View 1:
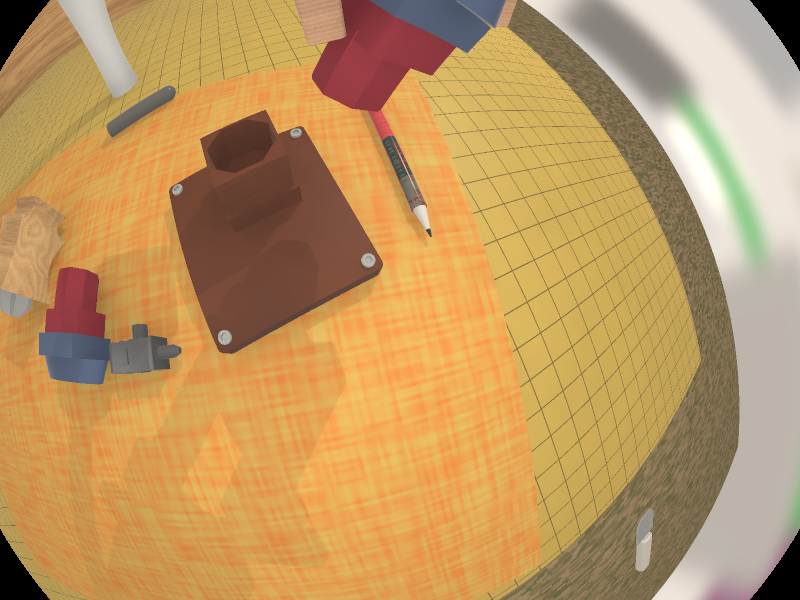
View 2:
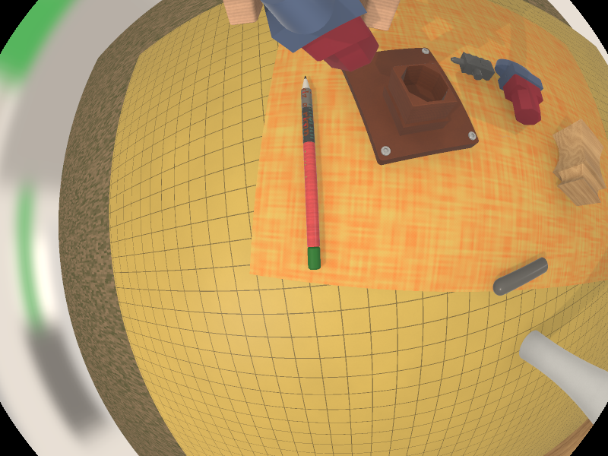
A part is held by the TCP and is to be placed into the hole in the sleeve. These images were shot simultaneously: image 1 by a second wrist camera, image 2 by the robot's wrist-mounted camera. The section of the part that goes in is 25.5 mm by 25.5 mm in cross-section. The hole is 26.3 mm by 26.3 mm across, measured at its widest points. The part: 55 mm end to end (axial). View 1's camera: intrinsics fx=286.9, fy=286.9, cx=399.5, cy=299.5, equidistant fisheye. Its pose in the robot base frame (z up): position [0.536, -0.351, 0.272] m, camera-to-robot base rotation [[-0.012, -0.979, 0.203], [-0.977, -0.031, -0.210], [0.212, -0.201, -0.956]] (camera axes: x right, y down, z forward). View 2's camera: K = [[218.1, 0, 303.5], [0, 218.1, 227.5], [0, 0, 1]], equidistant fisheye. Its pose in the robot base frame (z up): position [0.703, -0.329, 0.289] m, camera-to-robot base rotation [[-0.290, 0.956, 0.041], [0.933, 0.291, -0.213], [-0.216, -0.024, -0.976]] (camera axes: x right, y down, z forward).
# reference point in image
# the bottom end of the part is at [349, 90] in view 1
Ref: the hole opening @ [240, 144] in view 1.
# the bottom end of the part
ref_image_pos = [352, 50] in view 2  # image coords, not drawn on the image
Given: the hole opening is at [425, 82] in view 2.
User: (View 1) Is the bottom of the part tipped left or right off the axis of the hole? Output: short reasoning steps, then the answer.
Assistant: Bottom at [349, 90]
30 mm back along its center line: [396, 16]
If it were straight, that would be at [360, 11]
The difference has a component of 40.8 px right
At about 3.53 px/mm, that's 40.8 / 3.53 = 11.6 mm
Its back end leans asin(11.6 / 30) = 23° that way, so its bottom points left
Final answer: left

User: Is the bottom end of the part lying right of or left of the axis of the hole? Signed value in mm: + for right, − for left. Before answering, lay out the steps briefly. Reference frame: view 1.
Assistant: Bottom at [349, 90], hole at [240, 144]
Gap along the axis ≈ 19.4 mm
Pushed straight in, it lands at [345, 128]
Its miss has a component of 107.3 px right
Scale that way ≈ 2.65 px/mm
Offset = 107.3 / 2.65 = 40.5 mm
Final answer: +40.5

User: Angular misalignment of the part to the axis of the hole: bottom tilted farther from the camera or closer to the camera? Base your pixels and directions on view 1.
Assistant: closer

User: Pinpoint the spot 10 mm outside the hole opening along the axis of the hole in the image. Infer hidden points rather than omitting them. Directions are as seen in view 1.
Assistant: [233, 126]

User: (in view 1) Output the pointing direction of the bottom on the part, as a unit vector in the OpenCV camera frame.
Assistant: [-0.53, 0.38, 0.76]

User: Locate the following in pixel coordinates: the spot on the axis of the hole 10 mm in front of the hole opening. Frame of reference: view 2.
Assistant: [429, 71]

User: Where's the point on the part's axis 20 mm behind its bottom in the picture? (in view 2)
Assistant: [331, 26]

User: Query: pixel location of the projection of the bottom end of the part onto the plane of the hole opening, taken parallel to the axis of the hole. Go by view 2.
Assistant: [353, 75]
